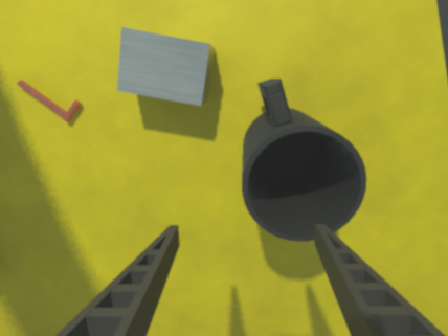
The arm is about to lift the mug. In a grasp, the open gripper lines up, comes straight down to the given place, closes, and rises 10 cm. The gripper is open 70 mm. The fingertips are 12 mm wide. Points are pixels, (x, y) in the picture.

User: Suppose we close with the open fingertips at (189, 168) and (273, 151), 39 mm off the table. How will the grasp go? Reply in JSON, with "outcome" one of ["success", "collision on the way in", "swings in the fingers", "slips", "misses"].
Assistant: {"outcome": "success"}
